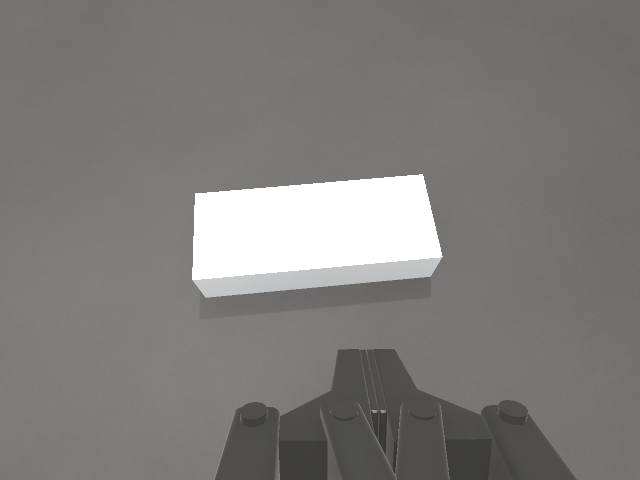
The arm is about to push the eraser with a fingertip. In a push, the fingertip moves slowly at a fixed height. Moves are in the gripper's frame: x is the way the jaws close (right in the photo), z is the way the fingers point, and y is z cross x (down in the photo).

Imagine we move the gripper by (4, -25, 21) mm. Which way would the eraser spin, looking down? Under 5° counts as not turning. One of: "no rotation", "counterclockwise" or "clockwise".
counterclockwise

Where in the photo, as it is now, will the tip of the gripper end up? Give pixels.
(372, 242)

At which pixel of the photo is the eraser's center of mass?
(314, 235)

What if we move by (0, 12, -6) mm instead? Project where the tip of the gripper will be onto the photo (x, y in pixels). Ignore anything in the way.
(367, 436)

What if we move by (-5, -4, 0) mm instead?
(344, 355)
